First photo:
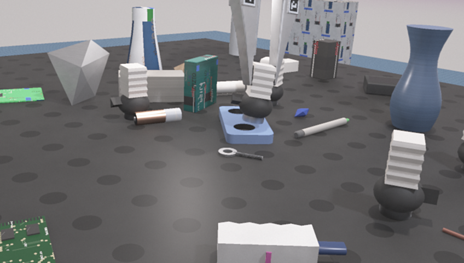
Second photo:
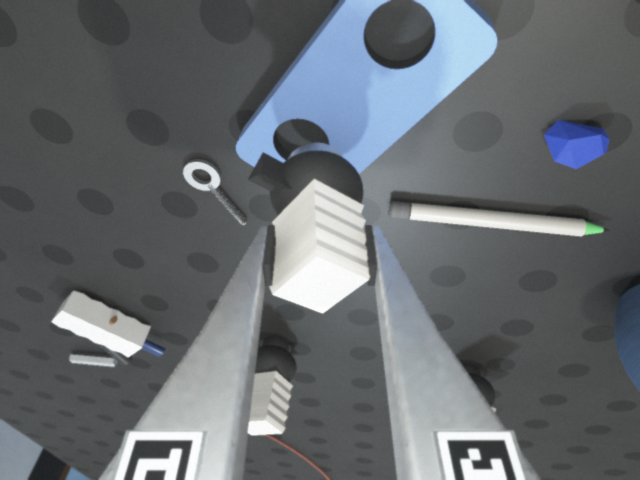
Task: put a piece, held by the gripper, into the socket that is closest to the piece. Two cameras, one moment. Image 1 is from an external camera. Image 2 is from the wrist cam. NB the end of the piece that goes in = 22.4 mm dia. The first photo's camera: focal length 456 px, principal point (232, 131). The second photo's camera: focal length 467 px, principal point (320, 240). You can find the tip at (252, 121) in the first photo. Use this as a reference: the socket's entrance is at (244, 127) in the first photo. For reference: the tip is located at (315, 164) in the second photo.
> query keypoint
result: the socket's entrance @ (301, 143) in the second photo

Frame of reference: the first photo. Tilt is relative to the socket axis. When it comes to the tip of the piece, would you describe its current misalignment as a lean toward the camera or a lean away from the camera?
Toward

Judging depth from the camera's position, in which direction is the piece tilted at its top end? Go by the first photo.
Away from the camera's position

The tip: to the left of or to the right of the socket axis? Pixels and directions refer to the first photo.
right

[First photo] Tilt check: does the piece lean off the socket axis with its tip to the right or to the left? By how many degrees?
left, 7°

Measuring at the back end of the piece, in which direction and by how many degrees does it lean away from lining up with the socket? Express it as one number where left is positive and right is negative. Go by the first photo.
-7°
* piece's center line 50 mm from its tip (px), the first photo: (262, 72)
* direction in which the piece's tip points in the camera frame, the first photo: [-0.18, 0.95, 0.24]
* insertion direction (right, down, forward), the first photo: [-0.05, 0.94, 0.33]
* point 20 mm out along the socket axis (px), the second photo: (292, 176)
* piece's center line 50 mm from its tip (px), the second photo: (319, 266)
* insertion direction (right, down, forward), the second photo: [0.13, -0.74, 0.66]
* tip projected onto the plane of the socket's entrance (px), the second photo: (317, 154)
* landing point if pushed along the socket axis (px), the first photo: (252, 127)

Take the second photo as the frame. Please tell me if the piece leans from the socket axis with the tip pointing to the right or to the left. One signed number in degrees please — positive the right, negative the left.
-9

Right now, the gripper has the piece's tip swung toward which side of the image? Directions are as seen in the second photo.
Left
